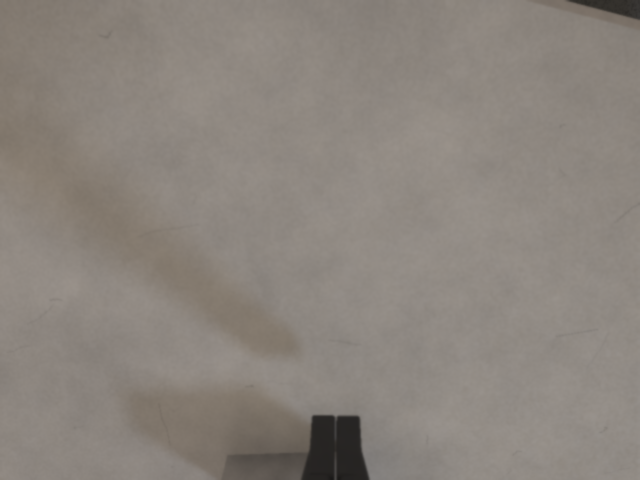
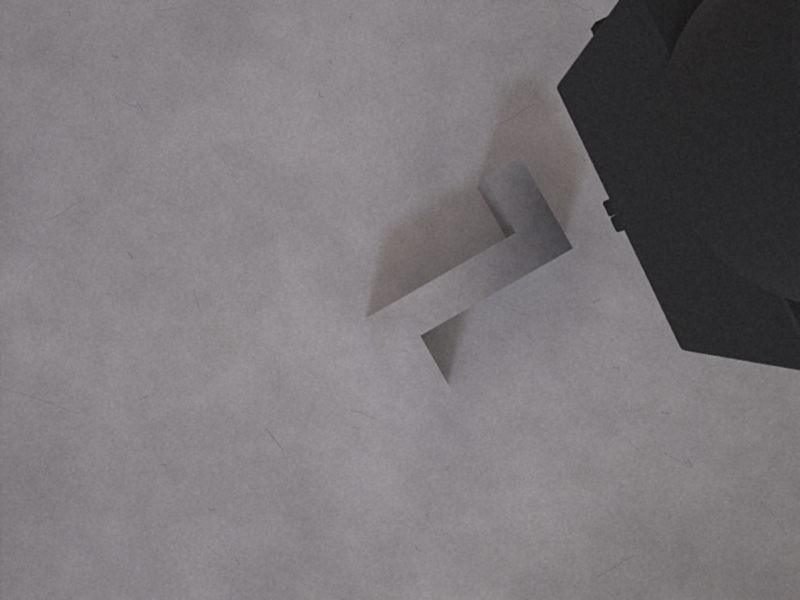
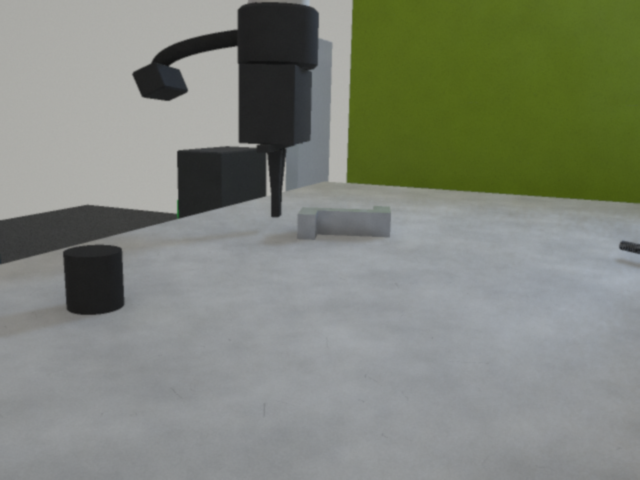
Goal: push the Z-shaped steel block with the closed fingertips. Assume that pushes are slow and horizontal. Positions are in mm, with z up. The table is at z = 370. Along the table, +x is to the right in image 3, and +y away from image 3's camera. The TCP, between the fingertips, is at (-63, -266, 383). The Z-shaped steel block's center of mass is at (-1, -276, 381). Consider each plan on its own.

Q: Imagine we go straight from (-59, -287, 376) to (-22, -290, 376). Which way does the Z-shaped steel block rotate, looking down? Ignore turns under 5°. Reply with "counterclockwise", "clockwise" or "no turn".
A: counterclockwise

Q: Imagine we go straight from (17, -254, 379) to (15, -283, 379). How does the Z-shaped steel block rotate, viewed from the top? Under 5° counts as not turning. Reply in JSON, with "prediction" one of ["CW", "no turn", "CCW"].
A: {"prediction": "CW"}

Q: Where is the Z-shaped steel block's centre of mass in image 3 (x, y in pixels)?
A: (345, 222)

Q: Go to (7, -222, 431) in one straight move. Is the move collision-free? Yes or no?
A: Yes

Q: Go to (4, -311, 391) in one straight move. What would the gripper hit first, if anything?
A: The Z-shaped steel block

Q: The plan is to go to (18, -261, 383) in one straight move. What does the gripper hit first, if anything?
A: The Z-shaped steel block

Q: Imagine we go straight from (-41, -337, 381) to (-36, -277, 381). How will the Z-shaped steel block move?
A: It slides, and turns clockwise by about 25° (seen from above).

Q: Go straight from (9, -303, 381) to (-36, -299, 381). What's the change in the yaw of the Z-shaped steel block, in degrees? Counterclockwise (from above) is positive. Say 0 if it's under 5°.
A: -8
